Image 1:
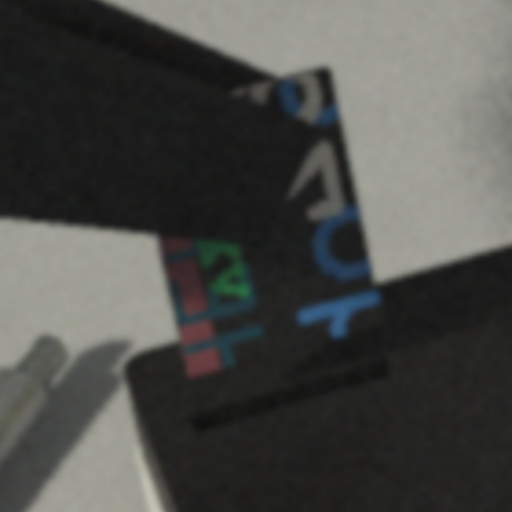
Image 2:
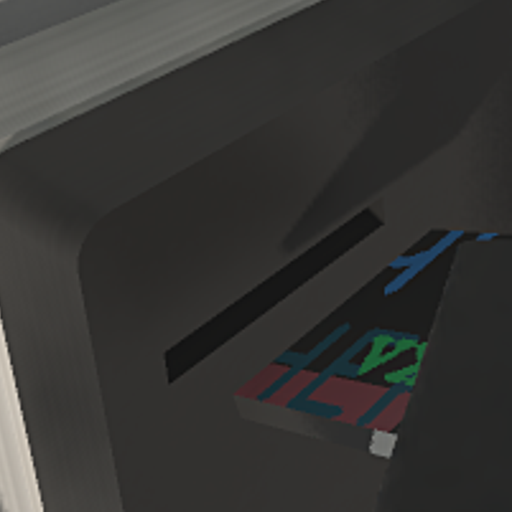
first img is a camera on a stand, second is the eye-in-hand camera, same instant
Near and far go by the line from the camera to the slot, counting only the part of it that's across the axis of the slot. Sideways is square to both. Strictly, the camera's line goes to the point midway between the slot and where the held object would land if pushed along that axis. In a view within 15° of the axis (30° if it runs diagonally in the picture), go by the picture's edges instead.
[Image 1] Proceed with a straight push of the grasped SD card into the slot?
No. Tilt the grasped SD card's tail end 2.1° right and 19.2° towards the camera, pivoting on its leading end. Then push it straight in.
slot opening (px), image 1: [292, 395]
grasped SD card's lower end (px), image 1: [286, 348]
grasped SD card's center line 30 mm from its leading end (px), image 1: [232, 107]
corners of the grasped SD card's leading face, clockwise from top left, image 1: [186, 373], [379, 320], [384, 324], [190, 378]
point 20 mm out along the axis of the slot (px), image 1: [268, 263]
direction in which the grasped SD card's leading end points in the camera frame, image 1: [0.18, 0.94, 0.30]
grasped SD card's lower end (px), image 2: [345, 313]
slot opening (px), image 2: [286, 280]
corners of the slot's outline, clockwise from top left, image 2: [163, 352], [382, 195], [384, 223], [168, 384]
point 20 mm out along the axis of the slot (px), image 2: [457, 377]
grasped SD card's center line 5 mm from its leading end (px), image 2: [384, 319]
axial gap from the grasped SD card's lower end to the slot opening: 0.7 cm
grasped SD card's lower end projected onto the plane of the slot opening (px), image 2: [288, 281]
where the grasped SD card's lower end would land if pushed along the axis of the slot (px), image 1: [294, 395]
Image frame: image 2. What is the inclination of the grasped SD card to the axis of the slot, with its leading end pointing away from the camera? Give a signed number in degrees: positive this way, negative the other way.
14.9
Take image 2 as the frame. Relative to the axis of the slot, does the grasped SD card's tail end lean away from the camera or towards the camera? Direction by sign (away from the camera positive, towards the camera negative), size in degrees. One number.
-14.9
